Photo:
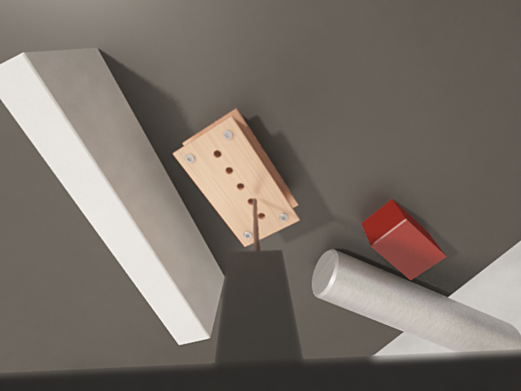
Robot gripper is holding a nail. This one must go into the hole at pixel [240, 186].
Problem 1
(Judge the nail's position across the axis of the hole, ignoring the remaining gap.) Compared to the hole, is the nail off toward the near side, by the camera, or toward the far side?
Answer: Toward the far side, 3.7 mm.
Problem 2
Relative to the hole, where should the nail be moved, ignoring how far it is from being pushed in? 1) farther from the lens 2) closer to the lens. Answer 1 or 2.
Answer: 2
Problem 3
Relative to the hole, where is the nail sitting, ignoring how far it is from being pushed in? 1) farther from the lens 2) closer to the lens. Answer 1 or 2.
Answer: 1
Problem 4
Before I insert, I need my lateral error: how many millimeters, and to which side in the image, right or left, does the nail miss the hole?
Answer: 7.4 mm, right
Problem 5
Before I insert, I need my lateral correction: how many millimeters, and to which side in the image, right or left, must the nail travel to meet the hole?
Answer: 7.4 mm, left
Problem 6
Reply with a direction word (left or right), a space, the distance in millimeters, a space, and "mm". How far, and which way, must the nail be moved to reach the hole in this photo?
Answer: left 7.4 mm
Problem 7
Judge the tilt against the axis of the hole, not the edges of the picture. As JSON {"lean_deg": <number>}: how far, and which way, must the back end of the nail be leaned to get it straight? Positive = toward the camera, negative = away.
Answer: {"lean_deg": -8}
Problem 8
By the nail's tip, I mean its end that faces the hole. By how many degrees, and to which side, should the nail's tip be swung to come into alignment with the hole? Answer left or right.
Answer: 4 degrees, right
